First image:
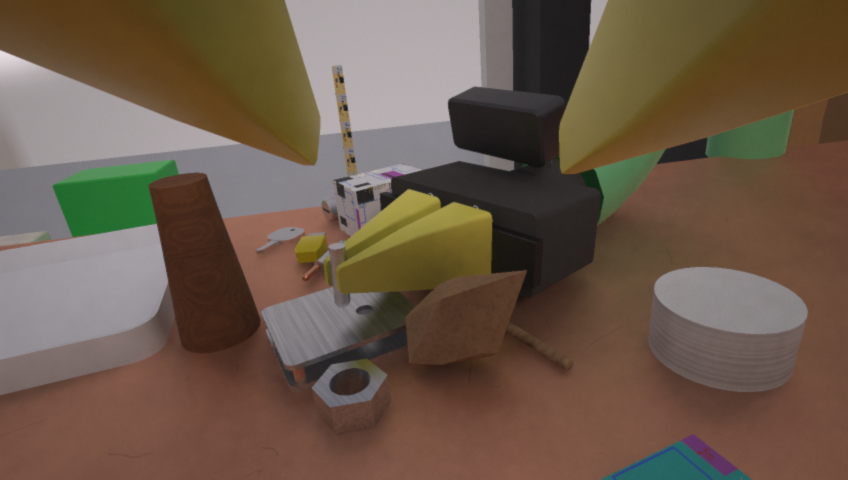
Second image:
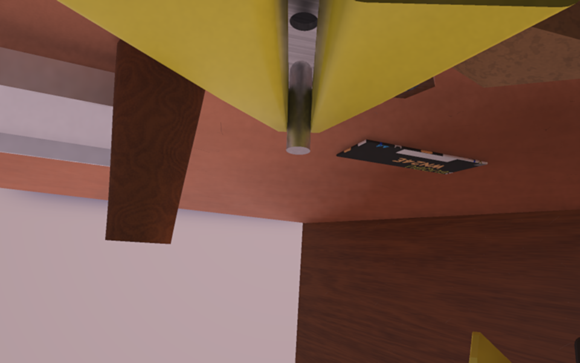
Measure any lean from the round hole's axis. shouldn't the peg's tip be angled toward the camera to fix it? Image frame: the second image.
yes
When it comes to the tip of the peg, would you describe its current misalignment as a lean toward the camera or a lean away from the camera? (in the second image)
Away
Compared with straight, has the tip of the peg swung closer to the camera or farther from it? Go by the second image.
farther
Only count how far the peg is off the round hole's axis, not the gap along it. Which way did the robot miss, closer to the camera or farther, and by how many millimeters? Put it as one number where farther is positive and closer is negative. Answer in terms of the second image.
+11.3 mm
